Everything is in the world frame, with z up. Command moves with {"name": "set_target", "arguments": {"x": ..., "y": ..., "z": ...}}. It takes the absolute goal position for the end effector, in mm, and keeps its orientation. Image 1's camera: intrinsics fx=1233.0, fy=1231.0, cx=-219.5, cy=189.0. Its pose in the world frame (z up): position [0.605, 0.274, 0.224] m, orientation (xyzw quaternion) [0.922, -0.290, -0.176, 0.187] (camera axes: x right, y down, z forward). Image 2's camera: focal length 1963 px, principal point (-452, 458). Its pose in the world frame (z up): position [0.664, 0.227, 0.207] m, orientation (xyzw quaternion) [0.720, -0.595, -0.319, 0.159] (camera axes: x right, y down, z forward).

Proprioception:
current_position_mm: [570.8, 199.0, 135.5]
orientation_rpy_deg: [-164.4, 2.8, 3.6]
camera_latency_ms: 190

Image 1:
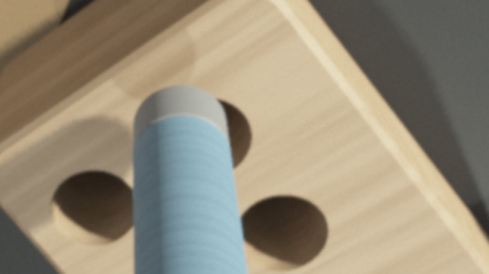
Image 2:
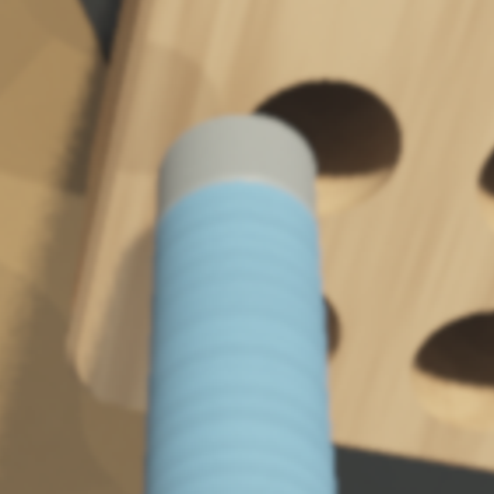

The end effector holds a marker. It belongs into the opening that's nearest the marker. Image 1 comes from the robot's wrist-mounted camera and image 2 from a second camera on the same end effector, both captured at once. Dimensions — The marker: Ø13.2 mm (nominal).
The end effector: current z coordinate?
135.5
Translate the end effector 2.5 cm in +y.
{"name": "set_target", "arguments": {"x": 570.8, "y": 224.0, "z": 135.5}}
